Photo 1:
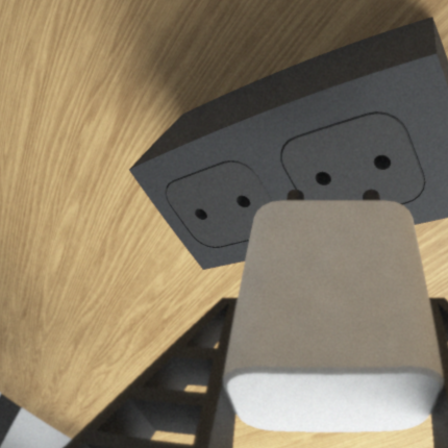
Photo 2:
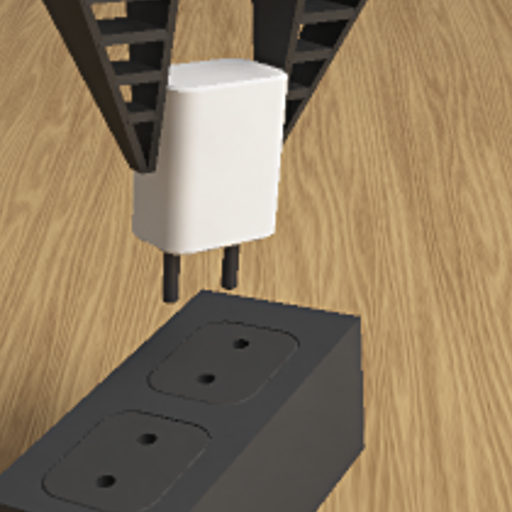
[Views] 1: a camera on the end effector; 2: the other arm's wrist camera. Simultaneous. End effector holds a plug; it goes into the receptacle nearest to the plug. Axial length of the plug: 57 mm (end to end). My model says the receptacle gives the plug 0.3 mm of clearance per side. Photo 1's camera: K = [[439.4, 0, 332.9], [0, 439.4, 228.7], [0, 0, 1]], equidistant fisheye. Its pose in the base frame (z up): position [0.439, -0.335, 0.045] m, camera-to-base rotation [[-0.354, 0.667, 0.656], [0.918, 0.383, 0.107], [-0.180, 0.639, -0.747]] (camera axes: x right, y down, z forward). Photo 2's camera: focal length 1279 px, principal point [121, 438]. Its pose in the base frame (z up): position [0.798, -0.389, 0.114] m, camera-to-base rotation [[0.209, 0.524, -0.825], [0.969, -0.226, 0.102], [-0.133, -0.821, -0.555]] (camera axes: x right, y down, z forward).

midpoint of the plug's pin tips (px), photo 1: [333, 194]
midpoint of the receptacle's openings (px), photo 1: [352, 170]
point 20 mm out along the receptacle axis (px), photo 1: [340, 212]
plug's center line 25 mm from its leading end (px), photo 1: [333, 266]
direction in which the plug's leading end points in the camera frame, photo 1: [0.00, -0.66, 0.76]
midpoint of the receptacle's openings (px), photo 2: [223, 361]
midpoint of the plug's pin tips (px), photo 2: [199, 294]
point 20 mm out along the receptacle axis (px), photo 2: [216, 295]
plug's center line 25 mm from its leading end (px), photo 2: [205, 202]
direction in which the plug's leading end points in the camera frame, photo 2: [-0.02, 0.88, 0.48]
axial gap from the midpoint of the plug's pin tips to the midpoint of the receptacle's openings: 19.3 mm
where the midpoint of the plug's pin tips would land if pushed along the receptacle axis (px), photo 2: [206, 357]
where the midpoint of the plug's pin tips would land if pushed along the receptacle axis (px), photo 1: [345, 156]
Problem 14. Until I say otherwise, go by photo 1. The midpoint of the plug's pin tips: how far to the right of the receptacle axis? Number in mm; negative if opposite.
-3.0
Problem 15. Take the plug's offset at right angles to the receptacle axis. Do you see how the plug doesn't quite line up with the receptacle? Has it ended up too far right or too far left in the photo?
It's ended up too far left.
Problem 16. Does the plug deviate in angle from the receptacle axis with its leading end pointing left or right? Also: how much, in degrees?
left, 10°
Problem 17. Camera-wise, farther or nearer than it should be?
Nearer
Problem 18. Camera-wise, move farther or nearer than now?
Farther
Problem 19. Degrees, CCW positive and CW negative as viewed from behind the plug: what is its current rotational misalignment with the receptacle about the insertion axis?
-24°
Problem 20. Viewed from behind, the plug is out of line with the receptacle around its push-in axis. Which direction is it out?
Clockwise
